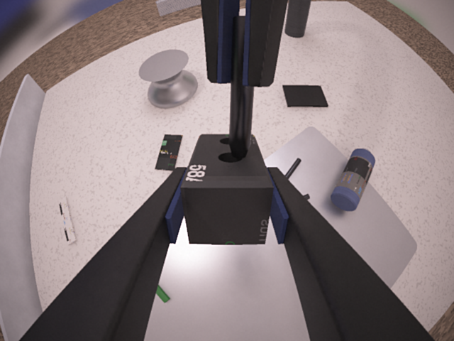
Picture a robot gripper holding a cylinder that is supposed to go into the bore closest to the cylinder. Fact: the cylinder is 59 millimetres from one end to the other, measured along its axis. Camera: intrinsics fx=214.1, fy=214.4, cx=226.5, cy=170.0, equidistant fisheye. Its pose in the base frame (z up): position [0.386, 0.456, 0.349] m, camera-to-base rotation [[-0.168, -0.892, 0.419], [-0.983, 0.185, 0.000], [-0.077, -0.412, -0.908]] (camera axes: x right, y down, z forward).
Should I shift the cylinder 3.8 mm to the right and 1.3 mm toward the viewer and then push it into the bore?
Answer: No. That move goes the wrong way. Shift the cylinder 3.8 mm to the left and 1.3 mm toward the viewer. Then slide it straight in.
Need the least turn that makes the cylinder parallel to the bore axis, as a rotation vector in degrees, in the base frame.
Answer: [-1, 0, 1]
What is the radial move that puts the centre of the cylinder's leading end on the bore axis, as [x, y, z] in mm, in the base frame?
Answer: [-0.3, 3.9, 1.0]
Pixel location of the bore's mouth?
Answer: (230, 157)
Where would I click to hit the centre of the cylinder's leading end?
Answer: (238, 155)
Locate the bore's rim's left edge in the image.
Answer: (218, 157)
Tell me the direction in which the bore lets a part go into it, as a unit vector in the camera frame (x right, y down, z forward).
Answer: [0.00, 0.89, 0.46]
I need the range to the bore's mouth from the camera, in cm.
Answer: 9.5 cm
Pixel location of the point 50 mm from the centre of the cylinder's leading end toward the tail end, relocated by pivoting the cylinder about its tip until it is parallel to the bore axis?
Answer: (240, 39)
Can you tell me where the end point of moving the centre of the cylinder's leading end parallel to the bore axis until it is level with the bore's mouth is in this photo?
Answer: (238, 156)
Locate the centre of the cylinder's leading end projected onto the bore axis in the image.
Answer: (230, 156)
